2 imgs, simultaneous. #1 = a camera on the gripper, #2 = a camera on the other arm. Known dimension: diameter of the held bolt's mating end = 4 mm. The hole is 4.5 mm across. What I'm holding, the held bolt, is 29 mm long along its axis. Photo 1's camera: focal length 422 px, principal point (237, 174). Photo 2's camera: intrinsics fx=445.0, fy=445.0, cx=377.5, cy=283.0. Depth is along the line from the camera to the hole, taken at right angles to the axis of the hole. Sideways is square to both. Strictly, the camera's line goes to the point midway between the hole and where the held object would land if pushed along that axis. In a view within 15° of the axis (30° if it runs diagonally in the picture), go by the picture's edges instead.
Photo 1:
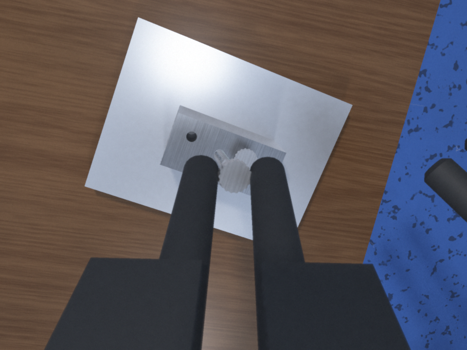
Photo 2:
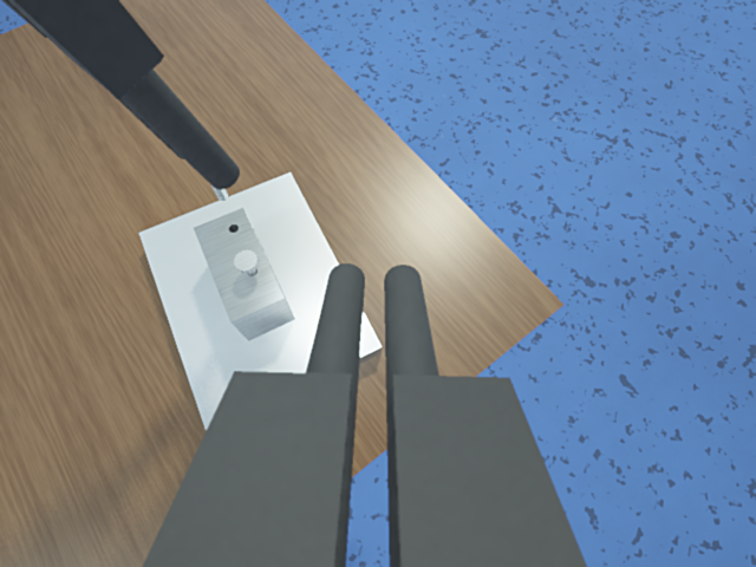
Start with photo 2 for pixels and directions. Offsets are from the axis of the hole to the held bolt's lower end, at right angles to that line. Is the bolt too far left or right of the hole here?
right

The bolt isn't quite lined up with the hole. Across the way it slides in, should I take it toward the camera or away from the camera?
away

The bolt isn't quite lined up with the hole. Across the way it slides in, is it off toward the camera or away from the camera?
toward

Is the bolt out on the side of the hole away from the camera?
No
